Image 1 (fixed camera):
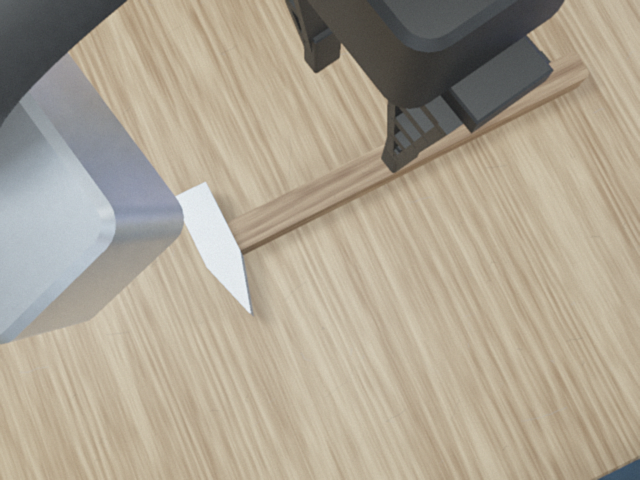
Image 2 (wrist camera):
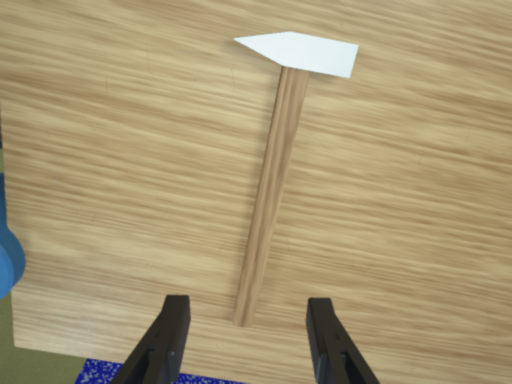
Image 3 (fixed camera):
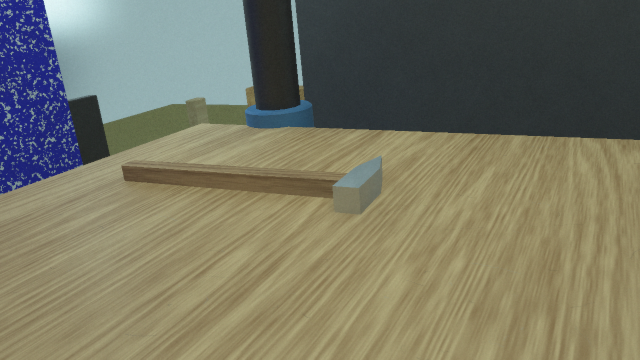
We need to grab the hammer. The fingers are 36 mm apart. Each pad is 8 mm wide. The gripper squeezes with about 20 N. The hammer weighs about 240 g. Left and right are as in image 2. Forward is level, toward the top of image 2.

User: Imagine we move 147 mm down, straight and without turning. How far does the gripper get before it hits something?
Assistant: All the way

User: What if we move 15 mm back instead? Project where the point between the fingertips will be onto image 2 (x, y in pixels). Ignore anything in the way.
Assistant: (248, 345)

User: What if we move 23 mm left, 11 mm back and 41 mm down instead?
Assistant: (196, 260)
